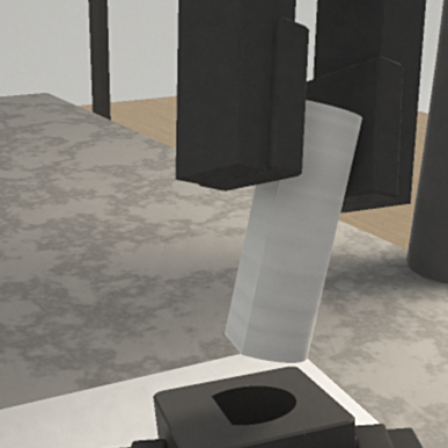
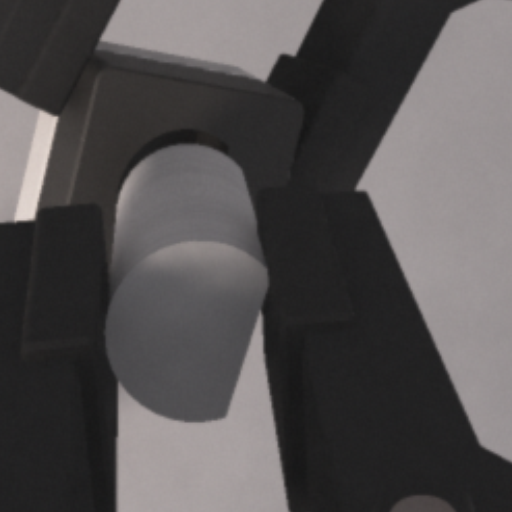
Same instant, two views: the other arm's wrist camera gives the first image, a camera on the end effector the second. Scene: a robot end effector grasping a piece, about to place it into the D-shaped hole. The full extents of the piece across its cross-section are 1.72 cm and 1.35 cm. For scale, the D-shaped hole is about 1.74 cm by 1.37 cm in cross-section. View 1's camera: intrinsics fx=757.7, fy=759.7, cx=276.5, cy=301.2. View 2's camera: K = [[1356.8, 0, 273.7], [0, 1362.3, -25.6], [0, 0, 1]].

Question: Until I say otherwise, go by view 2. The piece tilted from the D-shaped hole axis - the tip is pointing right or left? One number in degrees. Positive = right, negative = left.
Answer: 17.3
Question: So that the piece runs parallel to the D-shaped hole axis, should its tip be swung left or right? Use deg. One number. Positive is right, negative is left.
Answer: -17.3
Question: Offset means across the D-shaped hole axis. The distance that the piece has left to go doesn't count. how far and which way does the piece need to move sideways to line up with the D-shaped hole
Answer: 2.7 mm right
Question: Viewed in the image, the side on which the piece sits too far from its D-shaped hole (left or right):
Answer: Left
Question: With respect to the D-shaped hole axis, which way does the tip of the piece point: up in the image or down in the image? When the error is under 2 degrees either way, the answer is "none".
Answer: Down
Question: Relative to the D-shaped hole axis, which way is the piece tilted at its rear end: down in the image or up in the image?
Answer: Up
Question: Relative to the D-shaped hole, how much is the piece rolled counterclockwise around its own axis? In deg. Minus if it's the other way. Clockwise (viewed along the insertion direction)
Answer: -3.9
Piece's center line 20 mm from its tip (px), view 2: (191, 261)
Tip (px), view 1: (259, 347)
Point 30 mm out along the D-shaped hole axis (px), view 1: (233, 239)
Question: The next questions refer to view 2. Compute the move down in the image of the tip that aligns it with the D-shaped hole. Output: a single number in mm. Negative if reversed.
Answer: 1.0
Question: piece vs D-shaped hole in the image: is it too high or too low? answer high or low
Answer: high
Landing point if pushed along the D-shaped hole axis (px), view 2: (161, 189)
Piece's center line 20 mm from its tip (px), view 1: (283, 236)
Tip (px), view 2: (187, 213)
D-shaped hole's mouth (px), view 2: (181, 194)
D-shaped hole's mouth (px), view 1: (248, 404)
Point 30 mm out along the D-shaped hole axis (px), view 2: (267, 272)
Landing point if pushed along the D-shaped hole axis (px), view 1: (263, 401)
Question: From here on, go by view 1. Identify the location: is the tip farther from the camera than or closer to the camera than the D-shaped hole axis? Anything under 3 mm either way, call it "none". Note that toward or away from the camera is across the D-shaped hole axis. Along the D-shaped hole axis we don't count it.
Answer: none
